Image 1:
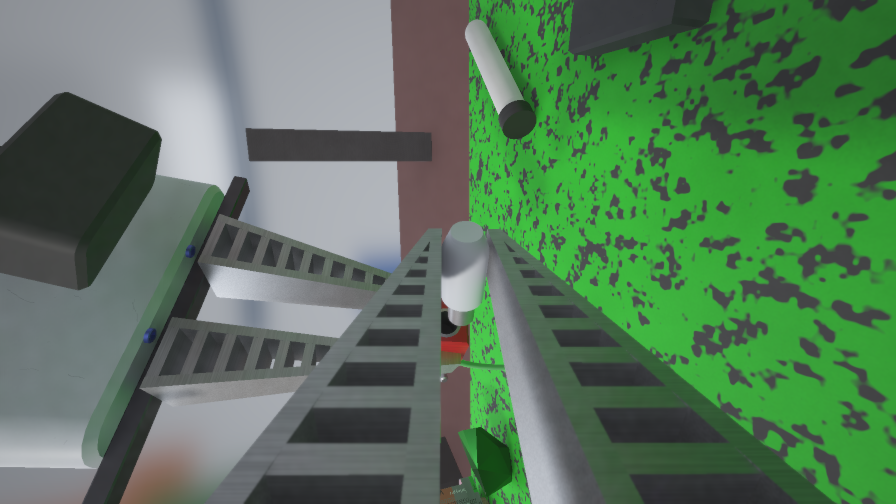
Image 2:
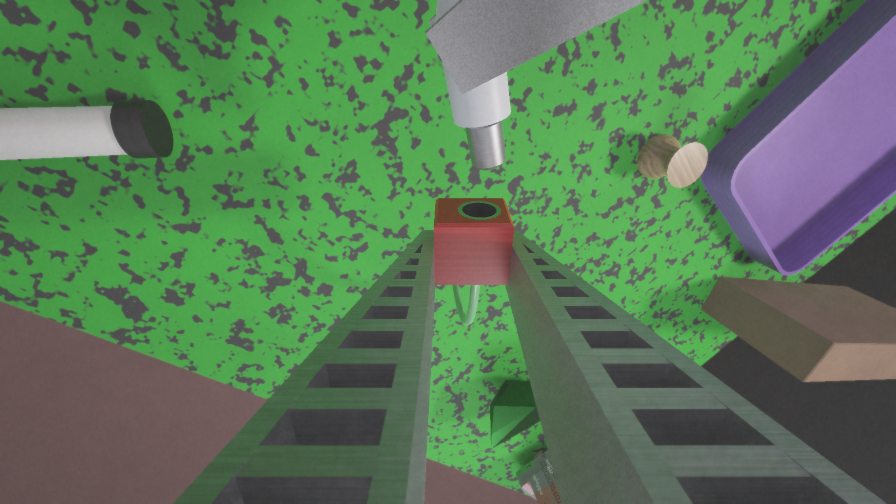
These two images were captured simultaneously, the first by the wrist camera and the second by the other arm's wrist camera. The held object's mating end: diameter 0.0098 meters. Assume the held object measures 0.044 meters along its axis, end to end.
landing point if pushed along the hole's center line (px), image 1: (456, 329)

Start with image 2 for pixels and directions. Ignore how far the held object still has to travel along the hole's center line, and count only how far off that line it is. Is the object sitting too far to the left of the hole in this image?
No

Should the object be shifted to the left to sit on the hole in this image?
Yes
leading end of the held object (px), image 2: (489, 164)
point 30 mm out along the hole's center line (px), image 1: (456, 288)
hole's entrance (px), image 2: (479, 209)
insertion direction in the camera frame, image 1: [-0.12, 0.55, 0.83]

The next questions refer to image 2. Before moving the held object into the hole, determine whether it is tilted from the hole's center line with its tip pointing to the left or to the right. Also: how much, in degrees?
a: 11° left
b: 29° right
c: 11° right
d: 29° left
c

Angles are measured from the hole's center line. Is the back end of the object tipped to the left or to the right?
left

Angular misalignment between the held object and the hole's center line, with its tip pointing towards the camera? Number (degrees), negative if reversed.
-7

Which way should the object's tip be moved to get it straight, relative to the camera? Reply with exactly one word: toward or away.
toward

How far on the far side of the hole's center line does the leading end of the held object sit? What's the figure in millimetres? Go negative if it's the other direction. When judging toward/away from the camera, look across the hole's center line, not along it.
4.6

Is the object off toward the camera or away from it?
away
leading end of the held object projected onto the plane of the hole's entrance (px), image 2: (486, 203)
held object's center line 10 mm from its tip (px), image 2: (484, 130)
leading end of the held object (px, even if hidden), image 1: (460, 317)
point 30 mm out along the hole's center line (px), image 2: (484, 101)
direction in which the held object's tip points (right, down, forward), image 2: [0.21, 0.77, 0.60]
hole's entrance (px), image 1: (445, 322)

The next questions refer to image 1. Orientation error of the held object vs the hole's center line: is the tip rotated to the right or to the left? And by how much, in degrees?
9° right

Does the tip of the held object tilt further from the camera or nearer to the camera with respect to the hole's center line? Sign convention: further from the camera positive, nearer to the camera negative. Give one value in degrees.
-10

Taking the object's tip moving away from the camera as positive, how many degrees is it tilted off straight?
-10°
